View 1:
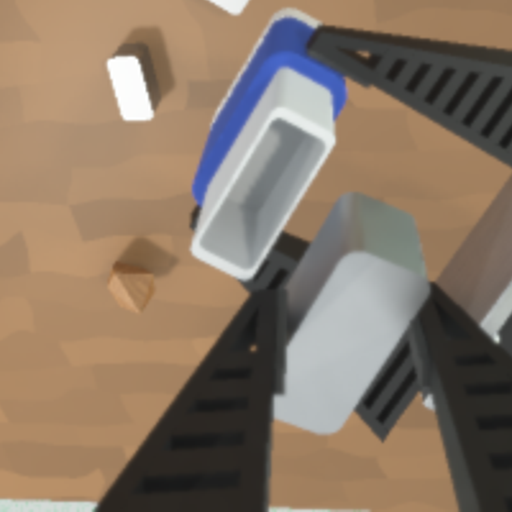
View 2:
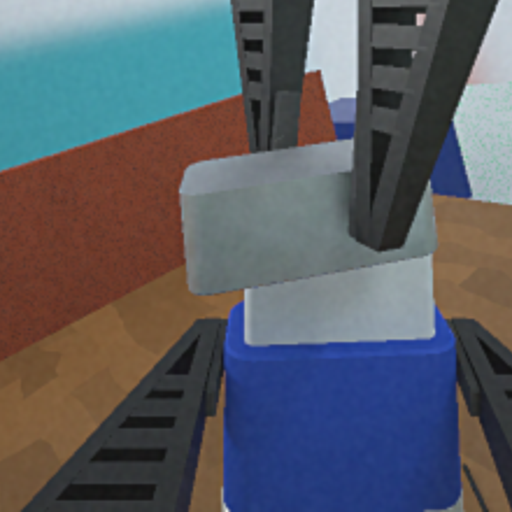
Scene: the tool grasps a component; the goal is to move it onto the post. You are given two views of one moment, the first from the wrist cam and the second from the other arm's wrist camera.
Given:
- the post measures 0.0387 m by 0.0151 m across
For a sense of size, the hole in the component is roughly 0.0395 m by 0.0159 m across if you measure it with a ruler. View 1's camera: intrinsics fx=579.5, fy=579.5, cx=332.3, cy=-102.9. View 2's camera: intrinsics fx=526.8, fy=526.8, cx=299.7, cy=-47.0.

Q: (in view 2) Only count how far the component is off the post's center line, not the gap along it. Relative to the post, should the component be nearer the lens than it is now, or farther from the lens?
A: Farther
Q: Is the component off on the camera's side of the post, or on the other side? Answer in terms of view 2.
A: the camera's side
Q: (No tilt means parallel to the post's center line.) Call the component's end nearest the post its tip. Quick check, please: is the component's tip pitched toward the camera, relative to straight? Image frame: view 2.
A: No
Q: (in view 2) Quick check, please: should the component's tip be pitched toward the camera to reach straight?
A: Yes
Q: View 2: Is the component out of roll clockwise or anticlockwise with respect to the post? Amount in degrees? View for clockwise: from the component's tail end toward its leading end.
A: 4° anticlockwise
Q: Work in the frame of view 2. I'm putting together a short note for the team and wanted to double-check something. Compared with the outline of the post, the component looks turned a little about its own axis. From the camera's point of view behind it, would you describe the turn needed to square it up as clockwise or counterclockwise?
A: Clockwise
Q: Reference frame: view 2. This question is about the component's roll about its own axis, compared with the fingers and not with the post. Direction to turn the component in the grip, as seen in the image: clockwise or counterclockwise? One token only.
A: counterclockwise
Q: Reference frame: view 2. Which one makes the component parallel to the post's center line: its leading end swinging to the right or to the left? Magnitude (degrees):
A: 6° left
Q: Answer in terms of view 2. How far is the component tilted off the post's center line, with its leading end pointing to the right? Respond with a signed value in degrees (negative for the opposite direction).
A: +6
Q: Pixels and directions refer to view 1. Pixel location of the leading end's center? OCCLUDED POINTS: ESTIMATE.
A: (338, 276)
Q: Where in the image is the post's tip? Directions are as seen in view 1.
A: (262, 195)
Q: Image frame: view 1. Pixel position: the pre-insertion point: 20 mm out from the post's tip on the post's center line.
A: (253, 264)
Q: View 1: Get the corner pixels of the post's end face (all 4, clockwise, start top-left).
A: (277, 103), (339, 136), (248, 283), (187, 252)
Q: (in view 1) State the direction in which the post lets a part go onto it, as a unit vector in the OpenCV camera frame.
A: [-0.04, -0.11, 0.99]
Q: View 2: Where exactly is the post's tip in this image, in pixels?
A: (335, 218)
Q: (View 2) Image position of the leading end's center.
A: (311, 250)
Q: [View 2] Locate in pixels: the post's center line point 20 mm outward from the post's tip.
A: (334, 123)
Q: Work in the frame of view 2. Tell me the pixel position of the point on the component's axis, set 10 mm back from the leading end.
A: (305, 191)
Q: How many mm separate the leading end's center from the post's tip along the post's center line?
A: 2.6 mm
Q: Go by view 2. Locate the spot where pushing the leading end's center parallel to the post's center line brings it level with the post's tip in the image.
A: (312, 266)
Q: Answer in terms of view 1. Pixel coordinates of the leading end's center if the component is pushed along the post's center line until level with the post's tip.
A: (337, 267)
